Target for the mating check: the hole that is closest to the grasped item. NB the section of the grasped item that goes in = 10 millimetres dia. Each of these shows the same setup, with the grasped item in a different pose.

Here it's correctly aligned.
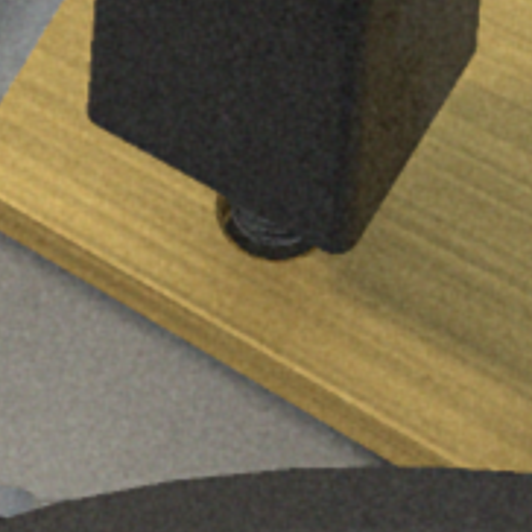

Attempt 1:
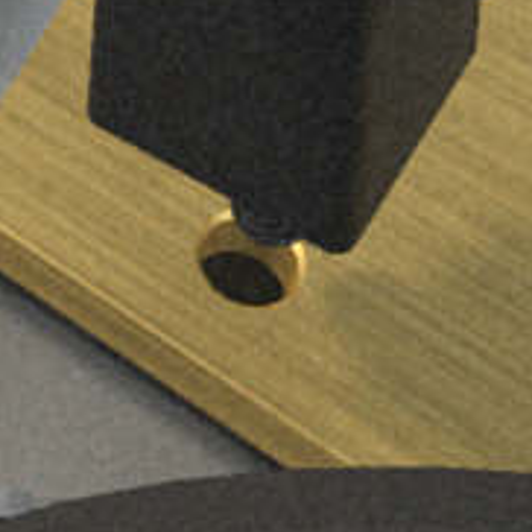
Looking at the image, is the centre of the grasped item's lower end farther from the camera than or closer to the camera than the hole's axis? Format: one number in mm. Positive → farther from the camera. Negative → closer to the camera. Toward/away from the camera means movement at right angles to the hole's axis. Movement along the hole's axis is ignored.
-2
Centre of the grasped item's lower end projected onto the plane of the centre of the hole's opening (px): (249, 277)

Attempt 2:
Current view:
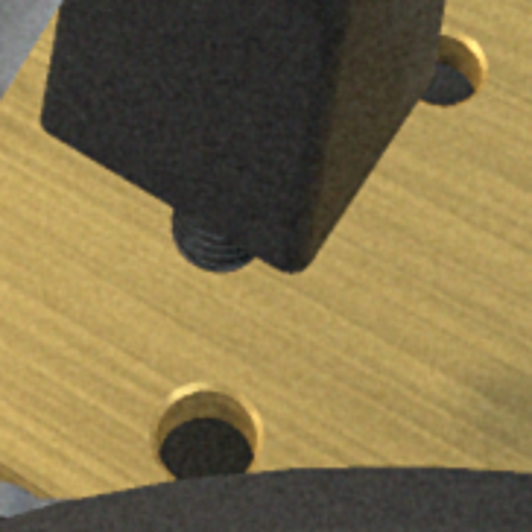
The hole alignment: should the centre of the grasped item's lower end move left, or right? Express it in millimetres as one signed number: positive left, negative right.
0
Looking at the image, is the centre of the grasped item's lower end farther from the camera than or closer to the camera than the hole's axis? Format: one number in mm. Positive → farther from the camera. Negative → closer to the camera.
7
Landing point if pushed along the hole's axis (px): (211, 374)
